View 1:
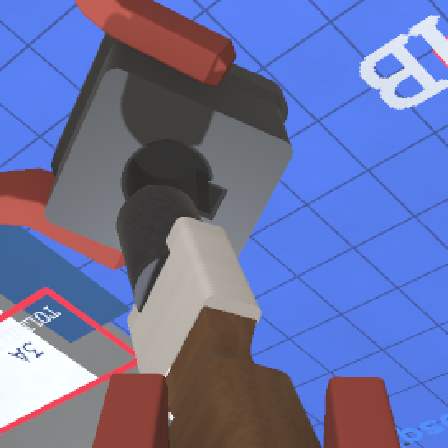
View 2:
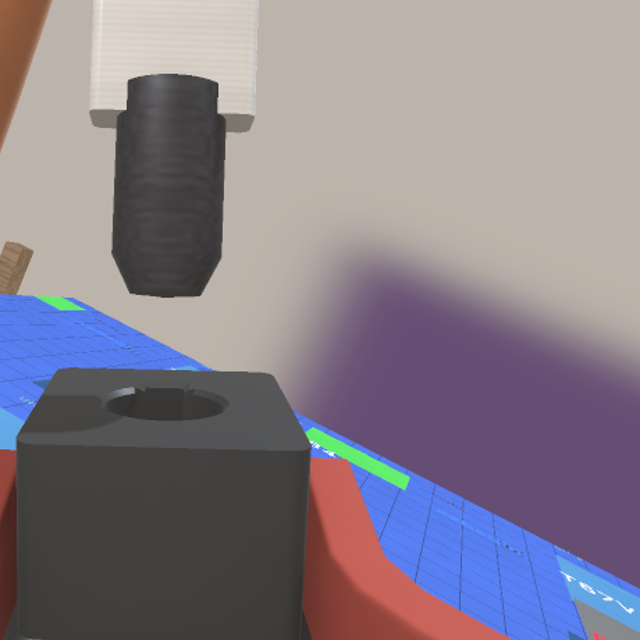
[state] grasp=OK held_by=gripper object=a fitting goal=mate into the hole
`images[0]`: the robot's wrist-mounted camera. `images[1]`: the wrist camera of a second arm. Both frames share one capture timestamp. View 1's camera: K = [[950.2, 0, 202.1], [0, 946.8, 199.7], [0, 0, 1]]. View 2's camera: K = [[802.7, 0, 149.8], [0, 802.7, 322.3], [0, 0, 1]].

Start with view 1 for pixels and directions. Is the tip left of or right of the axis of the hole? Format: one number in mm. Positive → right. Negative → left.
-2.0
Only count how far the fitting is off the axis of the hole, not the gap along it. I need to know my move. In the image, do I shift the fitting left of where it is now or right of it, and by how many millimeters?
Right of it, 2.0 mm
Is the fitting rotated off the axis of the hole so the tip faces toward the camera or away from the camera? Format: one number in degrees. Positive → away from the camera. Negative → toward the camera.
-5
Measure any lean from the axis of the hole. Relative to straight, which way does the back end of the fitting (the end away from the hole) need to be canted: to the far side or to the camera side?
Camera side
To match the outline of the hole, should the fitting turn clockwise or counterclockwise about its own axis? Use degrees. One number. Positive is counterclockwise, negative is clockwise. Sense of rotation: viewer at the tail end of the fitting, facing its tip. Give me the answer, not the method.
0
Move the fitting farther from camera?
Yes
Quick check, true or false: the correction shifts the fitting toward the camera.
False
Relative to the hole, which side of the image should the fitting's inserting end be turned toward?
Right
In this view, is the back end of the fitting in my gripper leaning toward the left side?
No
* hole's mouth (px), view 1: (167, 183)
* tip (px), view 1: (153, 208)
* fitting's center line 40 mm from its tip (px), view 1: (213, 391)
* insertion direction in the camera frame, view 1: [-0.02, -0.39, 0.92]
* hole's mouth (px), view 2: (164, 401)
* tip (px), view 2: (165, 294)
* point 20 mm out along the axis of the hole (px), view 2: (168, 215)
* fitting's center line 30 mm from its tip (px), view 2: (175, 7)
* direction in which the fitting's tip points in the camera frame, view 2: [-0.04, 1.00, -0.04]
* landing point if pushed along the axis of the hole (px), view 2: (162, 407)
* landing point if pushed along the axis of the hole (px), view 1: (154, 177)
